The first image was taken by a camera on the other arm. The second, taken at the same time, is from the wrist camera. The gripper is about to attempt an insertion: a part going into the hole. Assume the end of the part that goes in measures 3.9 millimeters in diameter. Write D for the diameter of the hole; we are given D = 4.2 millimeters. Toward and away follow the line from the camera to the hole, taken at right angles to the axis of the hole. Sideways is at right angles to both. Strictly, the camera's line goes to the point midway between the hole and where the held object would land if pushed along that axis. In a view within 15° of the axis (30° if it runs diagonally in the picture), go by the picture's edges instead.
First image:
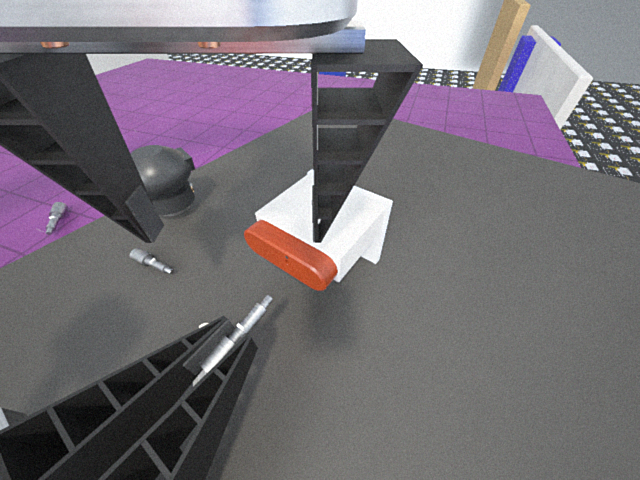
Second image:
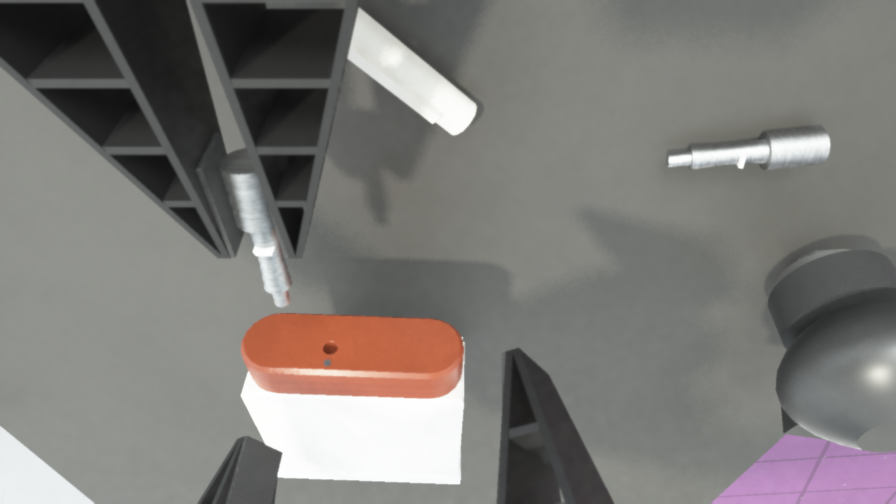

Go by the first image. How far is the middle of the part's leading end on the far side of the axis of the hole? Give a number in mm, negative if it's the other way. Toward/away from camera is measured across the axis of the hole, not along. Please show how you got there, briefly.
The first image: leading end at (270, 297), hole at (287, 262)
The second image: leading end at (282, 302), hole at (330, 347)
Let g be the gap along the axis, d the offset away from the first image's camera, and s the offset downward in the first image
s ≈ 6.6 mm
In the first image it looks 18.5 mm out along the axis: 0.91 g + 0.42 d - 0.01 s = 18.5
In the second image it looks -8.7 mm across the axis (right is positive): 0.78 d - 0.63 s = -8.7
Solving: g = 23.1 mm, d = -5.8 mm
Answer: -5.8
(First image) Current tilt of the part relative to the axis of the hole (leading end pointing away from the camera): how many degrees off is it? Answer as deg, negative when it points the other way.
-6
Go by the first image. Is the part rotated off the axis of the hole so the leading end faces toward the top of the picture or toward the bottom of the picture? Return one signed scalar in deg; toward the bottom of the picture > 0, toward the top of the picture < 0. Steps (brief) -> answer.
Leading end at (270, 297)
30 mm back along its center line: (226, 349)
If it were straight, that would be at (222, 345)
The difference has a component of 5.8 px toward the bottom of the picture
At about 2.22 px/mm, that's 5.8 / 2.22 = 2.6 mm
Its rear end leans asin(2.6 / 30) = 5° that way, so its leading end points toward the top of the picture
Answer: -5
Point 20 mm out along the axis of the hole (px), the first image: (263, 286)
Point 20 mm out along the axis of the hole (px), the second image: (320, 305)
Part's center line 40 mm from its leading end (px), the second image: (247, 165)
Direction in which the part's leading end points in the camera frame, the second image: [0.00, 0.76, 0.65]
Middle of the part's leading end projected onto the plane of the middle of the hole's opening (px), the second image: (298, 351)
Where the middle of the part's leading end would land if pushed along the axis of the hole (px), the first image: (299, 268)
